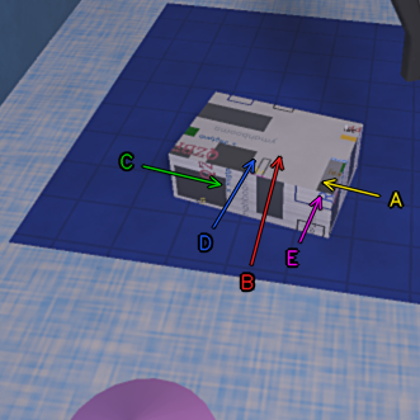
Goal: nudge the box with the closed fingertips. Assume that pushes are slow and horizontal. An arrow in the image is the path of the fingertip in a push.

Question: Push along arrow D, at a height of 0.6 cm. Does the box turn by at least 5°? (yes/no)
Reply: yes
